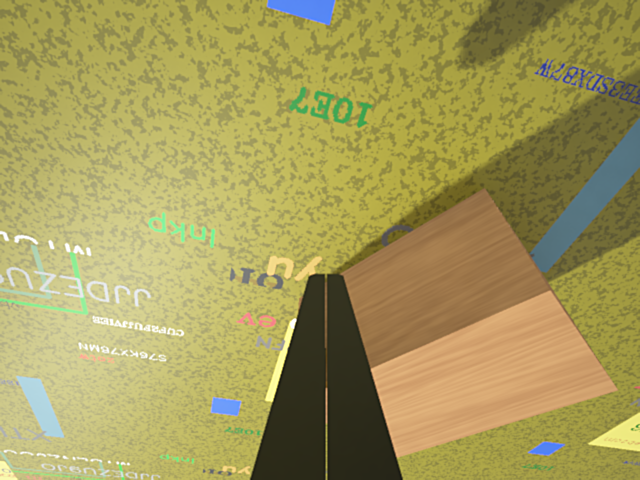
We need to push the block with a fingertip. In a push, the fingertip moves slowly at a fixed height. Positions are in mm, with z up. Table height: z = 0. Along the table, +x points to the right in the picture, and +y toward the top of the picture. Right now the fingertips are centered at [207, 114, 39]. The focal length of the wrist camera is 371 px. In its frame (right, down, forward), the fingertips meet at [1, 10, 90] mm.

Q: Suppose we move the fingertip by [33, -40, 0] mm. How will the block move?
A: It slides along with almost no turn.

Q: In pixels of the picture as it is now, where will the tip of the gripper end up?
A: [432, 373]

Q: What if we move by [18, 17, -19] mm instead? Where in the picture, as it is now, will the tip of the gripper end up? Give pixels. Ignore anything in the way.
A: [396, 182]

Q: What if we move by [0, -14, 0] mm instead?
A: [325, 317]

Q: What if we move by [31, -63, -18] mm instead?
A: [403, 364]

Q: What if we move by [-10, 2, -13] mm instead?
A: [288, 242]
